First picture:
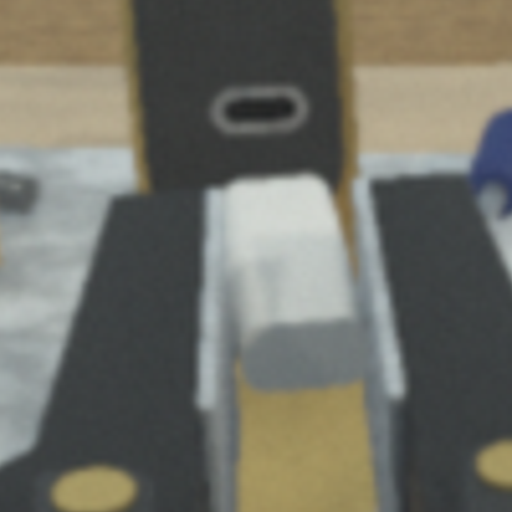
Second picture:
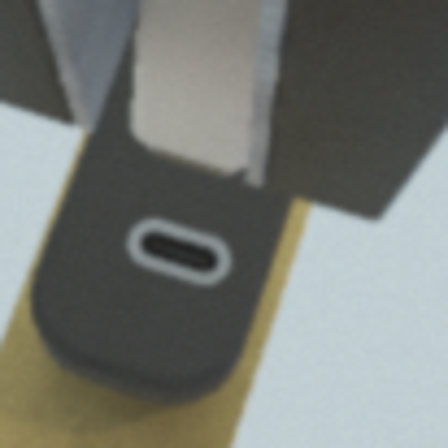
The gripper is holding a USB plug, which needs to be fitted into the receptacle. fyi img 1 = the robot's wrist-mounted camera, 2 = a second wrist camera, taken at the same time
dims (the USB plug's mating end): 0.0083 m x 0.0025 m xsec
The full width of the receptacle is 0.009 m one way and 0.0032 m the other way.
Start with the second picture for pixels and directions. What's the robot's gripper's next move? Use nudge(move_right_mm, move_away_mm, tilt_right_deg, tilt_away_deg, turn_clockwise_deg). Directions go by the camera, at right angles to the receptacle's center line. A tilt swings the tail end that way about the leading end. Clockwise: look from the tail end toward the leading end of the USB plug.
nudge(-1.0, 0.2, -3, 1, 0)
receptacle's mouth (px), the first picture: (259, 109)
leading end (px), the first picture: (270, 187)
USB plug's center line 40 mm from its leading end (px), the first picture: (301, 337)
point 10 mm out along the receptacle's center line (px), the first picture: (260, 132)
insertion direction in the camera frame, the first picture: [0.03, -0.10, 0.99]
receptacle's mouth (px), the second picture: (179, 251)
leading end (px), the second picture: (192, 154)
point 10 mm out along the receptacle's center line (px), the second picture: (179, 224)
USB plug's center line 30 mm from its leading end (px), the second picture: (218, 11)
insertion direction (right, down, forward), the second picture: [-0.04, 0.47, 0.88]
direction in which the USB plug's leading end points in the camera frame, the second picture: [-0.09, 0.45, 0.89]
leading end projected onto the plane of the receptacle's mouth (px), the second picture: (188, 253)
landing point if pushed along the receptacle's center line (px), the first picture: (268, 108)
